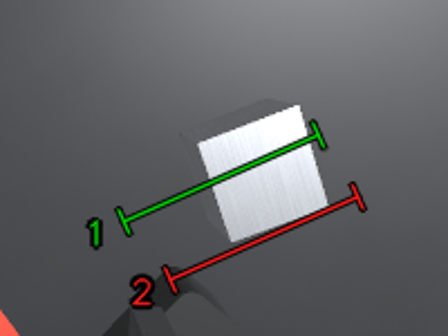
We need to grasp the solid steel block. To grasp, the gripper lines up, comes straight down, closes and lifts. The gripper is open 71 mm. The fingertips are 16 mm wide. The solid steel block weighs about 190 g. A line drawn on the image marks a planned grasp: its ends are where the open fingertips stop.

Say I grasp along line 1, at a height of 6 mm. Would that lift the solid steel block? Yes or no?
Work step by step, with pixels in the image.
Open fingertips: [123, 221] and [318, 135]
Way in: clear.
The fingers overlap it by 16 mm from their tips.
Width at the pads: 31 mm
Once gripped, the pads press on it head-on.
Weight: about 190 g
Center of mass: [249, 167], 1 mm horizontally from the middle of where it's gripped
The pads can hold that.
Answer: Yes
